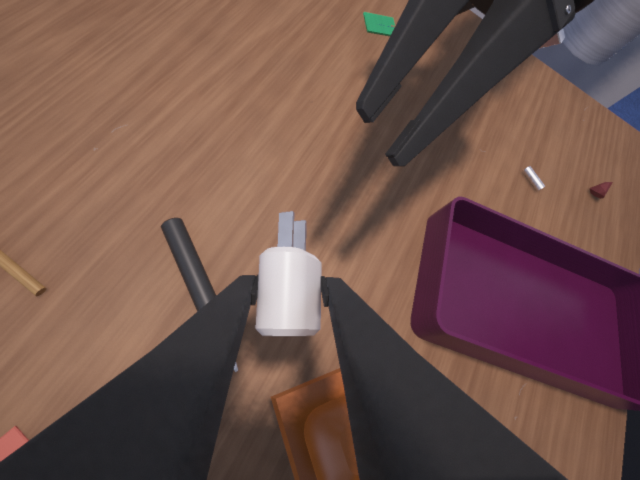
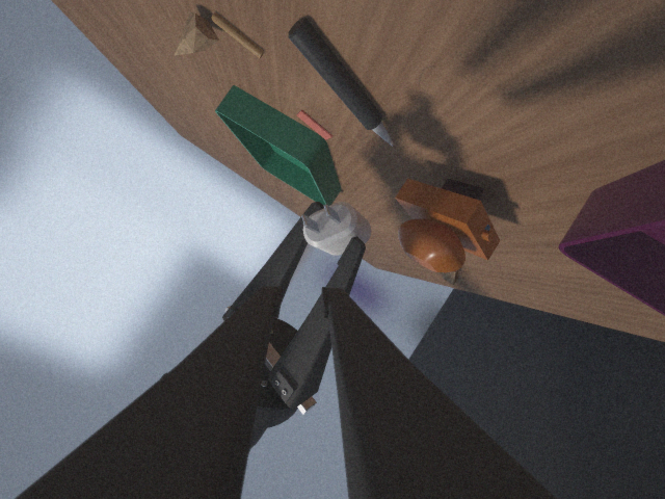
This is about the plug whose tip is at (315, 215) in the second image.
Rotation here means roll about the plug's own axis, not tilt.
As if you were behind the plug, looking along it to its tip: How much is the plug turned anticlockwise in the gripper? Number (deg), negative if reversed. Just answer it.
+26
